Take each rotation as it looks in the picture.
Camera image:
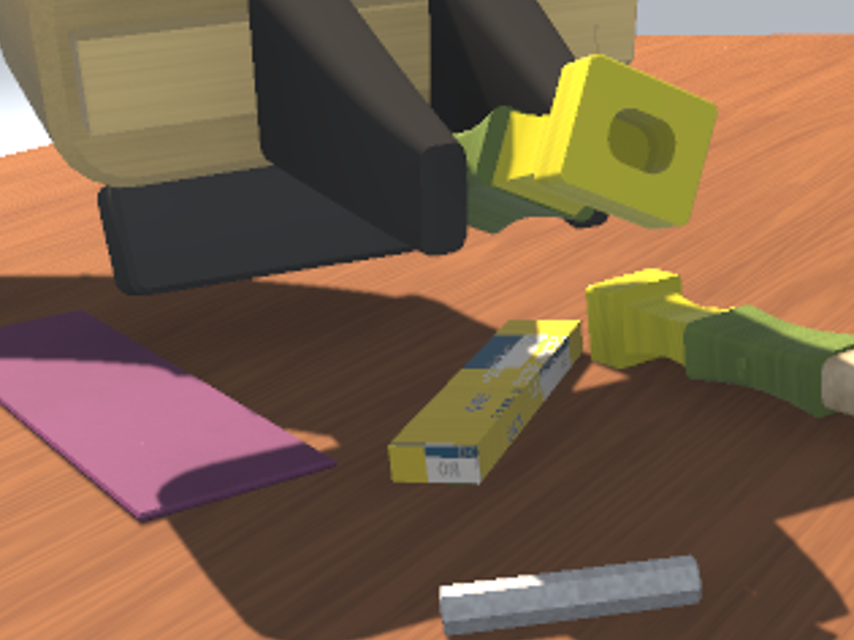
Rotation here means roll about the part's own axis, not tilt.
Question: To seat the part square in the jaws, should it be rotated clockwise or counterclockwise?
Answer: Counterclockwise
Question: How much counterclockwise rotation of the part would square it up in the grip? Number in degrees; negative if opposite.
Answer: 27.9
